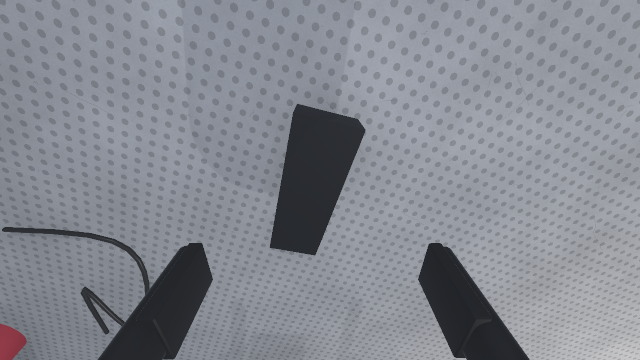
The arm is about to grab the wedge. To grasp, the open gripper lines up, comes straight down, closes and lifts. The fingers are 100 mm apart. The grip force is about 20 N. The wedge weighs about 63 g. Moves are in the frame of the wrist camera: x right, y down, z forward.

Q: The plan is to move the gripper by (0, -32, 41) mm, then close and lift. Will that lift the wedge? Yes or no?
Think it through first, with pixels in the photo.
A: Open fingertips: (239, 188) and (394, 189)
Their height above the table: 19 mm
Way in: clear.
The fingers overlap it by 1 mm from their tips.
They meet a corner or a slope.
That's too steep for friction to hold.
Answer: No
